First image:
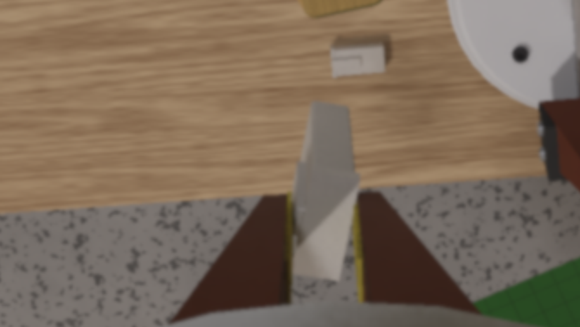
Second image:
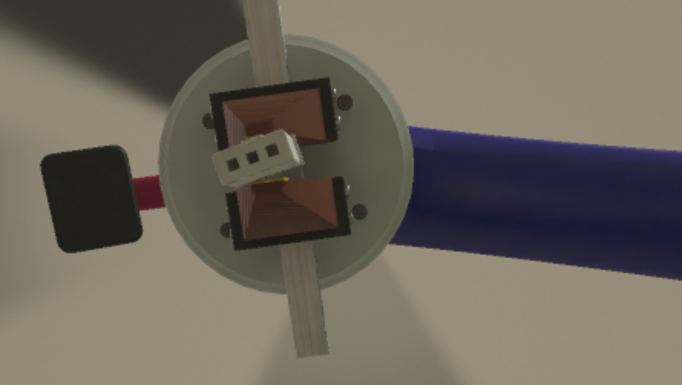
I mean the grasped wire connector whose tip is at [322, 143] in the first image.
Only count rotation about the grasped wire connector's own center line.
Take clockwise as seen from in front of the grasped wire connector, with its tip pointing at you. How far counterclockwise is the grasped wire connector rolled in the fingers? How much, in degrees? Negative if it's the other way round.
11.8
